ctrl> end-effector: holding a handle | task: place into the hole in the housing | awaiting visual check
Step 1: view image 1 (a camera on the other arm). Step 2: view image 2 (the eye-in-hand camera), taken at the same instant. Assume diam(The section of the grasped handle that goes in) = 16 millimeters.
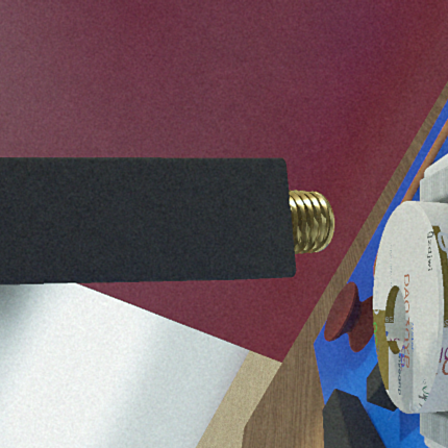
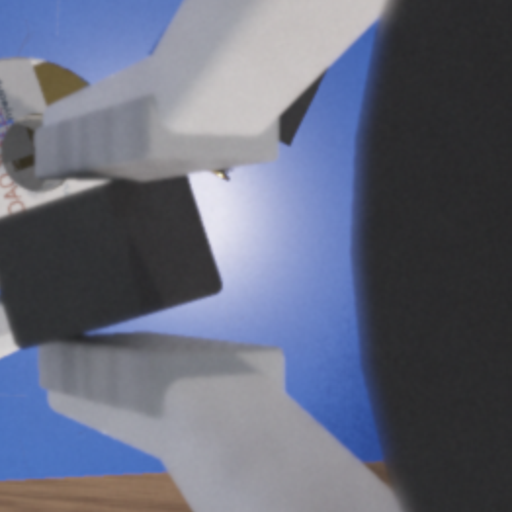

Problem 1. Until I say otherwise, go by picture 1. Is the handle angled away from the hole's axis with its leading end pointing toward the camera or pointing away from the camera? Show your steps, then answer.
If it were straight, the handle would be seen about 80° from end-on
It's seen about 50° from end-on
Its back end leans 80 - 50 = 30° toward the camera, so its leading end points away from the camera
=> Away

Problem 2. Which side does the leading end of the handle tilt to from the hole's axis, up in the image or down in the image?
Up

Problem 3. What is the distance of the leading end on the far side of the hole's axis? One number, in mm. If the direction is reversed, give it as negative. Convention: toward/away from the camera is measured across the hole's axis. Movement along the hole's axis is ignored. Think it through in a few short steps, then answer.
Picture 1: leading end at (315, 222), hole at (394, 319)
Picture 2: leading end at (148, 243), hole at (39, 152)
Let g be the gap along the axis, d the offset away from picture 1's camera, and s the offset downward in picture 1
s ≈ -24.5 mm
In picture 1 it looks 20.4 mm out along the axis: 0.95 g + 0.3 d + 0.03 s = 20.4
In picture 2 it looks 15.5 mm out along the axis: 0.33 g + 0.94 d + 0.06 s = 15.5
Solving: g = 18.6 mm, d = 11.5 mm
=> 11.5
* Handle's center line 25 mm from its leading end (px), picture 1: (230, 223)
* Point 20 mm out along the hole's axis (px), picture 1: (316, 320)
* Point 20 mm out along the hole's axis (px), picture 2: (69, 142)
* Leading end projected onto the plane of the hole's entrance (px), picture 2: (115, 245)
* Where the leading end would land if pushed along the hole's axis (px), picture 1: (383, 225)
